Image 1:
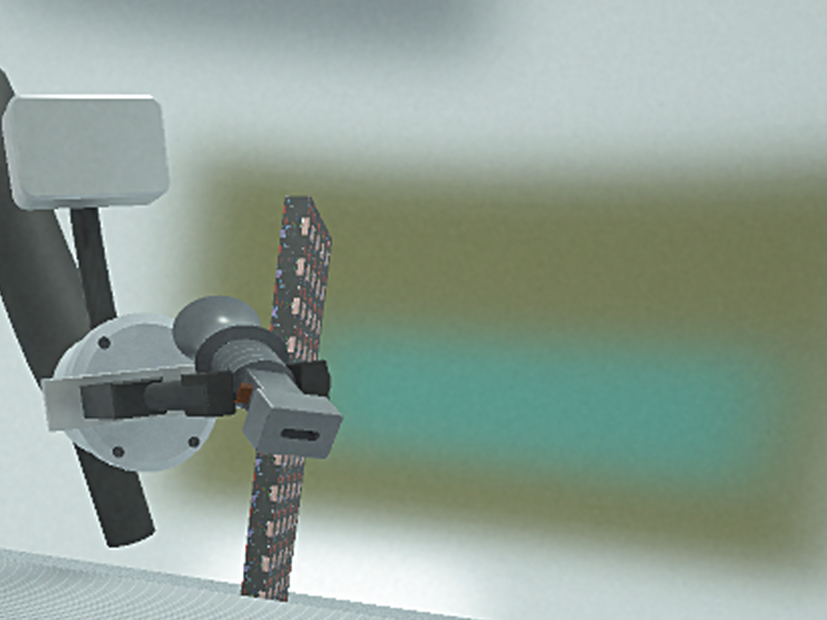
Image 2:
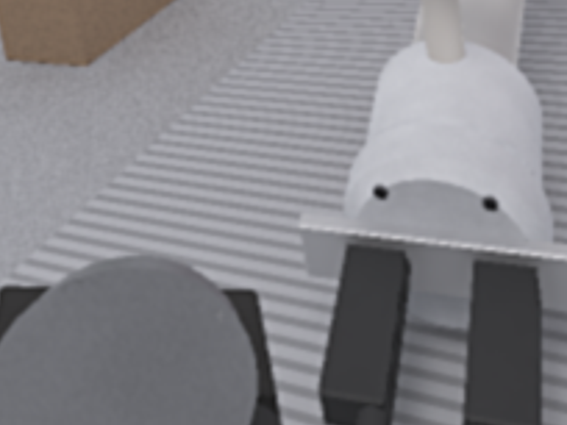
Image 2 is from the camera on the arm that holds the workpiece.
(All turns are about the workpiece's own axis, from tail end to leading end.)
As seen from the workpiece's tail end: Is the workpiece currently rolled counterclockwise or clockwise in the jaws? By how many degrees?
counterclockwise, 13°
